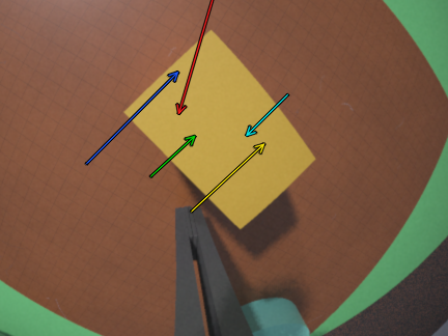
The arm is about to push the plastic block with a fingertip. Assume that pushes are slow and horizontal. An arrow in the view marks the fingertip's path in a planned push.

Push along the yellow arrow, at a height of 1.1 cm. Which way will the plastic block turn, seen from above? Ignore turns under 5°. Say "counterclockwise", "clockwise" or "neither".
counterclockwise
